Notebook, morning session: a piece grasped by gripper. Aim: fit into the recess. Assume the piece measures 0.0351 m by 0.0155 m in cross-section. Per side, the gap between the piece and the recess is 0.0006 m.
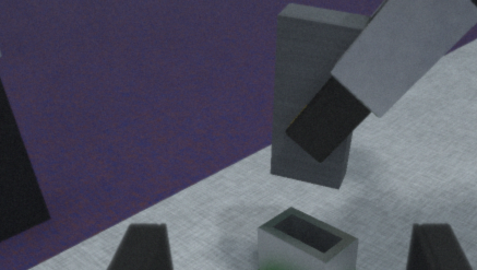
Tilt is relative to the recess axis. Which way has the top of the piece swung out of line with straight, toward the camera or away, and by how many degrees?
Toward the camera, 4°
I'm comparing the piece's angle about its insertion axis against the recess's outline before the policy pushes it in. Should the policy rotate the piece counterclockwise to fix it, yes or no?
No.
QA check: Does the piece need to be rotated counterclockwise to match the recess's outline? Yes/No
No
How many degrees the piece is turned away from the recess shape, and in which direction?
24° counterclockwise
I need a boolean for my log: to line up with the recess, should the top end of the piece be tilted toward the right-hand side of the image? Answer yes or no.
no
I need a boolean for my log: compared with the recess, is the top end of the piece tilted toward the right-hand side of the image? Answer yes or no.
yes
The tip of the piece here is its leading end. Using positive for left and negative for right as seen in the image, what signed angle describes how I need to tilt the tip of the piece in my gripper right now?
-4°
